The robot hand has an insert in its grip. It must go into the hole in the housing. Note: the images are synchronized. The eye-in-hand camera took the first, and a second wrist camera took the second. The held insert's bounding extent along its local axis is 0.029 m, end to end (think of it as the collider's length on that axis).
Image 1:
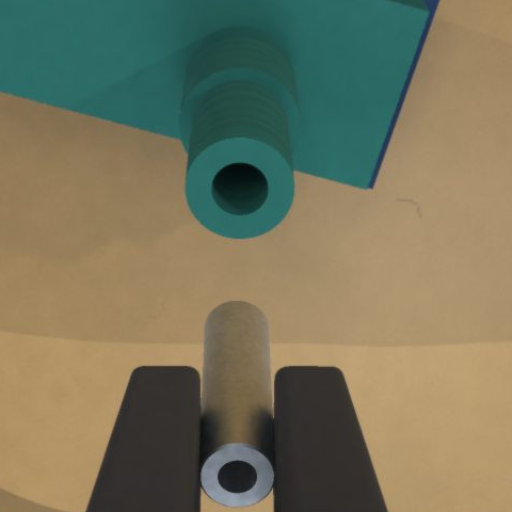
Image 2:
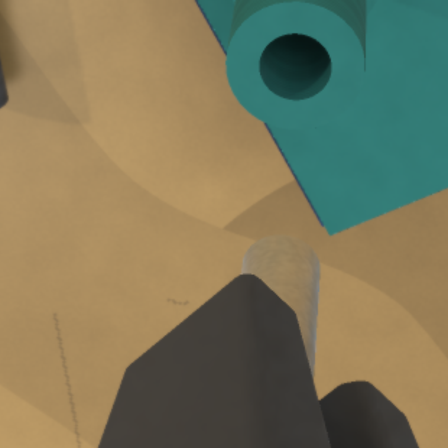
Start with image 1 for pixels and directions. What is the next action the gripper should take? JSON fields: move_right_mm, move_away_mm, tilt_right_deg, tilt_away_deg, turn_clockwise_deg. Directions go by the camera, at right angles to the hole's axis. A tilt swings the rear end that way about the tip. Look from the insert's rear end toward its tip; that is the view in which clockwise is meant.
{"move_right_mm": 0.4, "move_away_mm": -0.1, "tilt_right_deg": 0, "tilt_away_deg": 0, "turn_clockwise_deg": 0}

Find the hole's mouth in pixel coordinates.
(239, 189)

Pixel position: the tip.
(236, 329)

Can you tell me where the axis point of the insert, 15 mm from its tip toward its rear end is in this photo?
(236, 397)

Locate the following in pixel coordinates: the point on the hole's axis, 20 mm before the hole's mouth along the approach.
(239, 247)

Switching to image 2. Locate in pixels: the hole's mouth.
(295, 67)

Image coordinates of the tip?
(281, 268)

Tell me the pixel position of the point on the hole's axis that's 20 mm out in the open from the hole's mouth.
(287, 152)

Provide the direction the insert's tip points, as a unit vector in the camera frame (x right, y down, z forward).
[0.04, -0.60, 0.80]

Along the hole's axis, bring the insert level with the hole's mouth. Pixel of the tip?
(298, 69)

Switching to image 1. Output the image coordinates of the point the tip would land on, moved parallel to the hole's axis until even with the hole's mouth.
(237, 189)

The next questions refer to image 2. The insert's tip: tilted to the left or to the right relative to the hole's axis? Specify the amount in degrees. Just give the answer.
0 deg
